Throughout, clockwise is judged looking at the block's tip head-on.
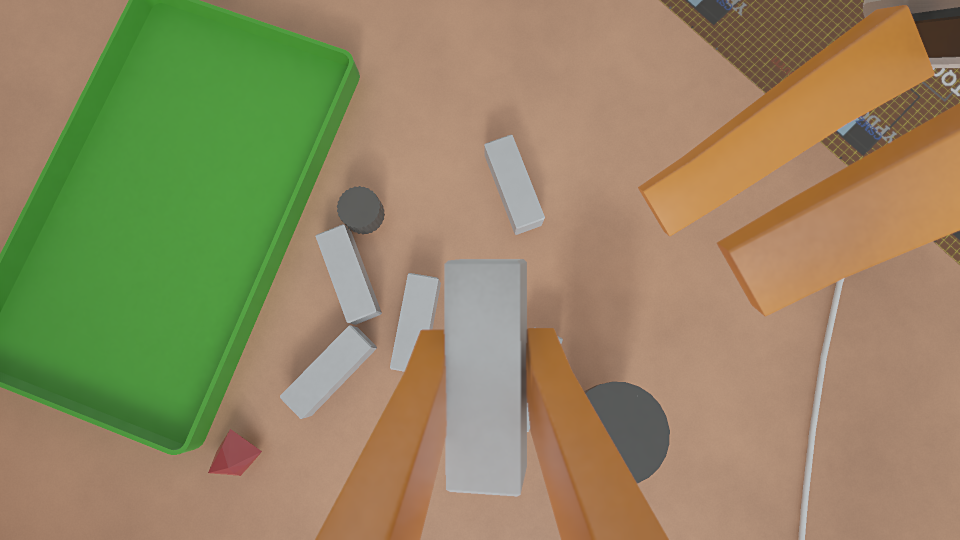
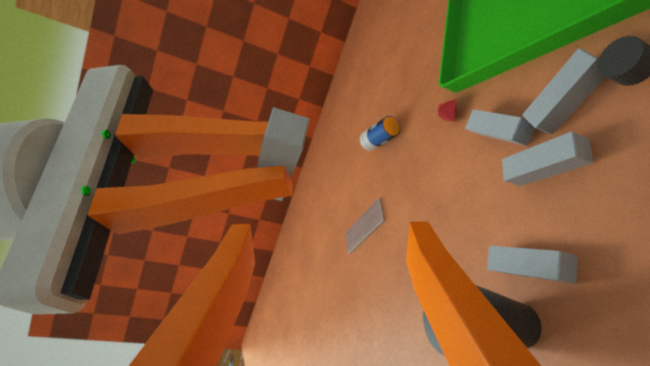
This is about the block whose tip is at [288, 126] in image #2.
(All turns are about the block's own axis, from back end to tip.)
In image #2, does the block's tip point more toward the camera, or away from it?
toward
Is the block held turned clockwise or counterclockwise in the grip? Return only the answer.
clockwise
